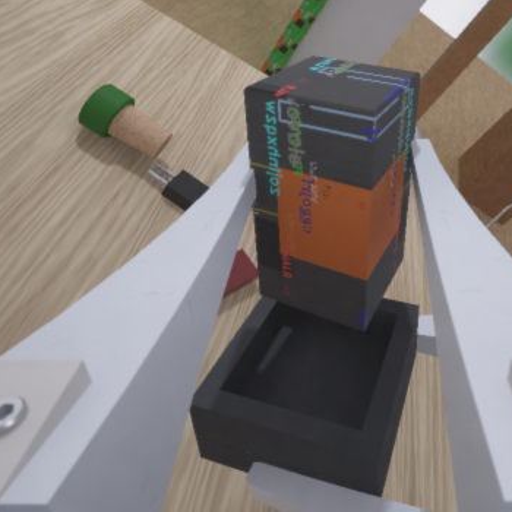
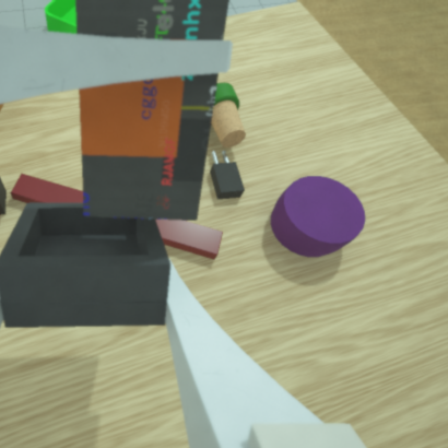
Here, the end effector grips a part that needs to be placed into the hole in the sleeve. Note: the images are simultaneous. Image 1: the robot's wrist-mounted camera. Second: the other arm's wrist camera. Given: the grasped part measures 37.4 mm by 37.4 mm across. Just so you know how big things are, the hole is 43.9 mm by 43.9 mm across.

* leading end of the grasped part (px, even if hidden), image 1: (335, 277)
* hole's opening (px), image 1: (316, 348)
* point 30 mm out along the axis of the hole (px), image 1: (312, 275)
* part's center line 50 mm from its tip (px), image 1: (337, 149)
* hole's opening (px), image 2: (86, 228)
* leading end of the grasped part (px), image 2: (140, 198)
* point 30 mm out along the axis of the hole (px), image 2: (83, 149)
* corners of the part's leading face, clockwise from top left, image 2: (98, 180), (184, 183), (194, 220), (86, 216)
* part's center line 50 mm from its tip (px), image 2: (148, 43)
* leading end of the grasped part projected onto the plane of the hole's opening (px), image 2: (139, 227)
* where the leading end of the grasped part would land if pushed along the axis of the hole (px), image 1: (336, 303)
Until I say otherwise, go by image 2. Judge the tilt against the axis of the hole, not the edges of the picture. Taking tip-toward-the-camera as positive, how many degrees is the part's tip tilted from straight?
-2 degrees
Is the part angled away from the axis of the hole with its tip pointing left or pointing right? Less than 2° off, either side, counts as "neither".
neither
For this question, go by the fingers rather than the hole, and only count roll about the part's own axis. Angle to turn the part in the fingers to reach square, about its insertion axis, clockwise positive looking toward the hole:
-23°
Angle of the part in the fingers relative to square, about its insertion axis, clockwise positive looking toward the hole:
+23°
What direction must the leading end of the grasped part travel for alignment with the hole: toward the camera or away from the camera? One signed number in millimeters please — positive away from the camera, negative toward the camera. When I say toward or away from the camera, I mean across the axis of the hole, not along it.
-1
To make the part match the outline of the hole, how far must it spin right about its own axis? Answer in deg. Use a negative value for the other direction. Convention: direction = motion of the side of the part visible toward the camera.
6
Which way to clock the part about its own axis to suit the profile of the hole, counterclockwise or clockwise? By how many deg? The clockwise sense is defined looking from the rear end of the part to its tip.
counterclockwise, 6°
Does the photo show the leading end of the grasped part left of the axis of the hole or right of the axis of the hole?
right
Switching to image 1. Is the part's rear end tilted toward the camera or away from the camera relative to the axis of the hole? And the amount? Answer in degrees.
toward, 1°
